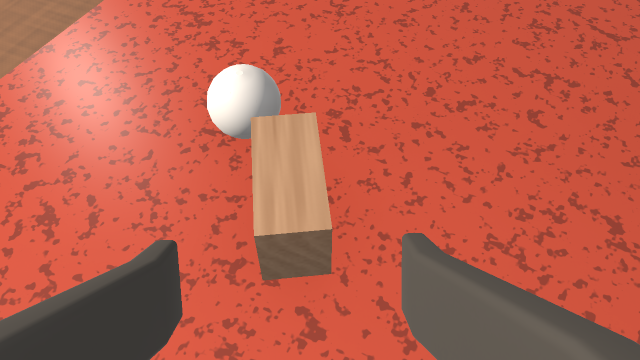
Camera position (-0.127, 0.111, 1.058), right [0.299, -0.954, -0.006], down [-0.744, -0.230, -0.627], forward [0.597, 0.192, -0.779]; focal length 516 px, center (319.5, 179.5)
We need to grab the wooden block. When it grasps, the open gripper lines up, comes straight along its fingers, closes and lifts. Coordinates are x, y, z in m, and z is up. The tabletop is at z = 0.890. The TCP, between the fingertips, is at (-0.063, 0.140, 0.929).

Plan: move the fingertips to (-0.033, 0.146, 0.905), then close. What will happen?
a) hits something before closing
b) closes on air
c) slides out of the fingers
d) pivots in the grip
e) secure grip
e
